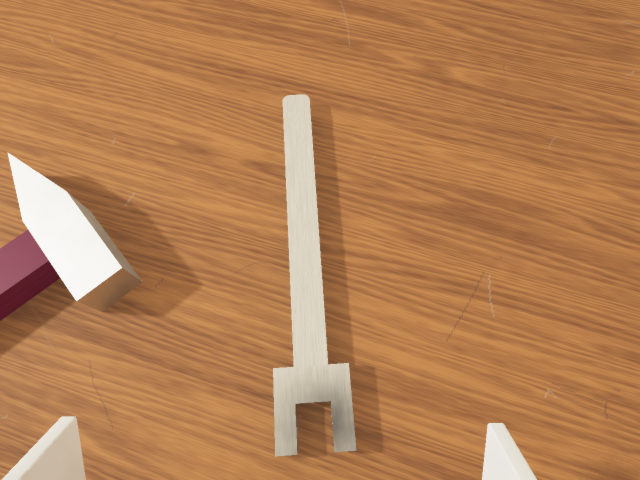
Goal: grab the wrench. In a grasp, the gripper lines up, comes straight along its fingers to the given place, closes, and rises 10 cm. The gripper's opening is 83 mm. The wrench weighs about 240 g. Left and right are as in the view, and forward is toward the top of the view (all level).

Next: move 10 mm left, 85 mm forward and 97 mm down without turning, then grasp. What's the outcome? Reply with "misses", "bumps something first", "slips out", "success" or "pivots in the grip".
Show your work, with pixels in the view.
Open fingertips: [202, 241] and [372, 242]
Their height above the table: 17 mm
Way in: clear.
Between the pads: nothing. They close 3 mm short of it.
Answer: misses
